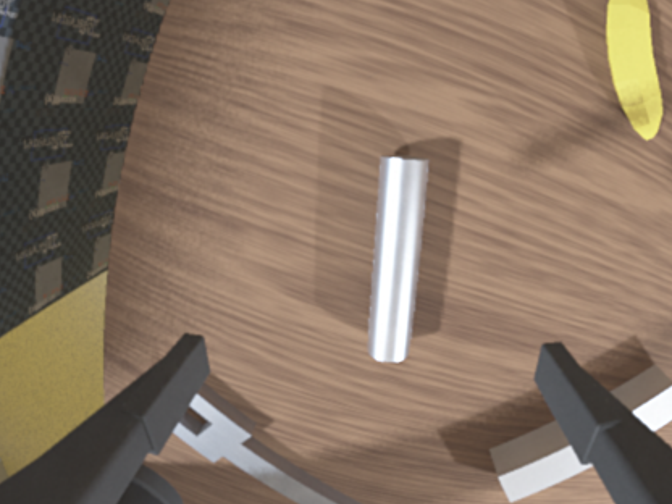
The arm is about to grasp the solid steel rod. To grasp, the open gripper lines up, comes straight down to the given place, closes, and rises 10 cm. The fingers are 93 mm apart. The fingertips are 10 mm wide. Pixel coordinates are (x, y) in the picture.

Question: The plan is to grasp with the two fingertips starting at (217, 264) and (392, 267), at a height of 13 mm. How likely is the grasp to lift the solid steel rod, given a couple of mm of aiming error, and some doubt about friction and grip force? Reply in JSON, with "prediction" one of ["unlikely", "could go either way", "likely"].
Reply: {"prediction": "unlikely"}
